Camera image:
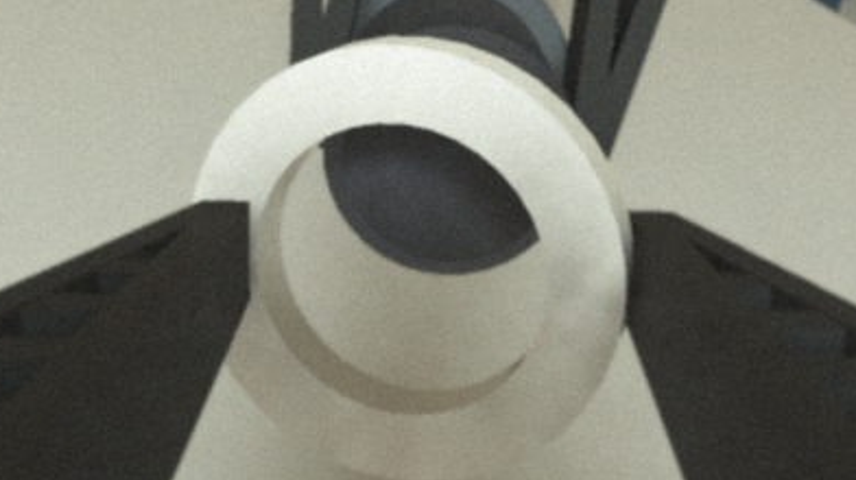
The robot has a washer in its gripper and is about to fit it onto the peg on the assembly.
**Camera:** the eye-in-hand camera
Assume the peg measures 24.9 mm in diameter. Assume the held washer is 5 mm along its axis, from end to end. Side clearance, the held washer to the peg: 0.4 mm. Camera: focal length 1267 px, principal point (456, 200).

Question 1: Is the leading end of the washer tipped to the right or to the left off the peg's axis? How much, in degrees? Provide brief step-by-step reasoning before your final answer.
Leading end at (416, 254)
10 mm back along its center line: (378, 291)
If it were straight, that would be at (415, 293)
The difference has a component of 36.6 px to the left
At about 12.5 px/mm, that's 36.6 / 12.5 = 2.9 mm
Its tail end leans asin(2.9 / 10) = 17° that way, so its leading end points to the right
Answer: 17° right

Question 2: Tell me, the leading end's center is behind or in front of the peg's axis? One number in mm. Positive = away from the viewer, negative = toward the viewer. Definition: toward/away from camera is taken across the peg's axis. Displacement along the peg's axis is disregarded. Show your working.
Leading end at (416, 254), peg at (451, 159)
Gap along the axis ≈ 12.0 mm
Pushed straight on, it lands at (417, 214)
Its miss has a component of 54.8 px away from the viewer
Scale that way ≈ 10.02 px/mm
Offset = 54.8 / 10.02 = 5.5 mm
Answer: 5.5

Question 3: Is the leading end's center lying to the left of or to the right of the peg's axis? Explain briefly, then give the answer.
Leading end at (416, 254), peg at (451, 159)
Gap along the axis ≈ 12.0 mm
Pushed straight on, it lands at (417, 214)
Its miss has a component of 35.3 px to the left
Scale that way ≈ 10.41 px/mm
Offset = 35.3 / 10.41 = 3.4 mm
Answer: Left

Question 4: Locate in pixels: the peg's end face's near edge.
(449, 50)

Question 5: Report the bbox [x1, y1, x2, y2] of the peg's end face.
[342, 51, 559, 262]

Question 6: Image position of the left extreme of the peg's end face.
(342, 161)

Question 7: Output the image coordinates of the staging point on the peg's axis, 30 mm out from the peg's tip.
(459, 260)

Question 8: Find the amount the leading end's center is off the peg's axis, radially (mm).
6.4
